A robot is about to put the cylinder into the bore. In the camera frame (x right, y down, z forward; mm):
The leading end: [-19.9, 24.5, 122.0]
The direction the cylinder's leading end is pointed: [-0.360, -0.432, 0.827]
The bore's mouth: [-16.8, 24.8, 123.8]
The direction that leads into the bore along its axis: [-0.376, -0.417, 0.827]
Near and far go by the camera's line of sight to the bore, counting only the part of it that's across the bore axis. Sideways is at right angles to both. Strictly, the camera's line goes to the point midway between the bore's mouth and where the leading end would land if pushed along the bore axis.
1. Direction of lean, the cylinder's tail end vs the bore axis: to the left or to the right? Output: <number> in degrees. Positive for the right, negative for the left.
-1
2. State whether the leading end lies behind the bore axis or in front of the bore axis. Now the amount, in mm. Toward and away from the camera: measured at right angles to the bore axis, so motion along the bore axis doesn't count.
in front, 1.9 mm
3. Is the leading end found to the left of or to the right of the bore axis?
left
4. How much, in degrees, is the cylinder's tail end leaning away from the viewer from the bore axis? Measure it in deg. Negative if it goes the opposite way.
1
